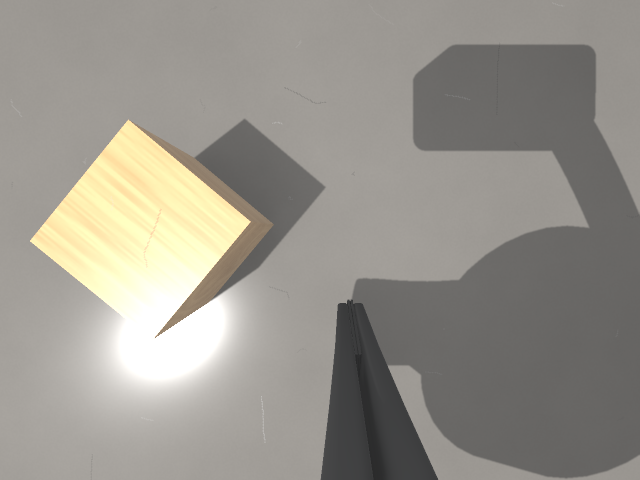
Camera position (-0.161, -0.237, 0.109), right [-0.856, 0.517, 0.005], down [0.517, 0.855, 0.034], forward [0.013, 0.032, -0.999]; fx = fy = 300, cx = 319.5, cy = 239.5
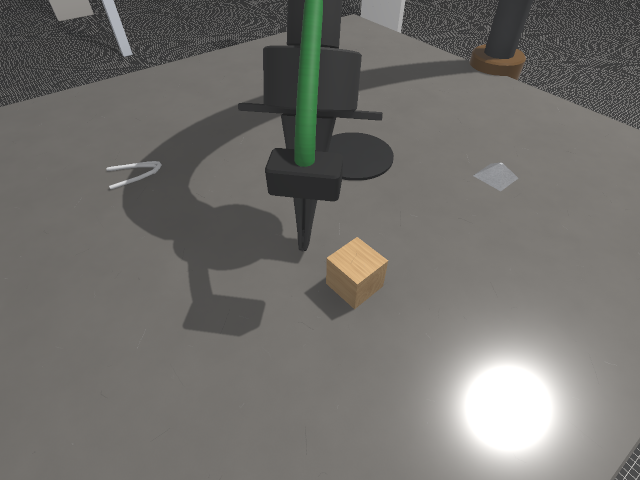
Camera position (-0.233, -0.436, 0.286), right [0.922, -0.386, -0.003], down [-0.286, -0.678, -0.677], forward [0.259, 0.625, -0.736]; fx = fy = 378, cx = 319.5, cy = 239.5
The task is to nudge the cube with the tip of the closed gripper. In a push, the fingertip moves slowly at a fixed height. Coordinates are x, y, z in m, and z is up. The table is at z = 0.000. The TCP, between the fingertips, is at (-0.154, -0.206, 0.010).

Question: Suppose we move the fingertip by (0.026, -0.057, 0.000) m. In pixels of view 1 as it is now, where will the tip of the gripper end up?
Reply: (193, 213)

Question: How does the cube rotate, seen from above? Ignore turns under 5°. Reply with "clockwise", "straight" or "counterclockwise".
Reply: counterclockwise
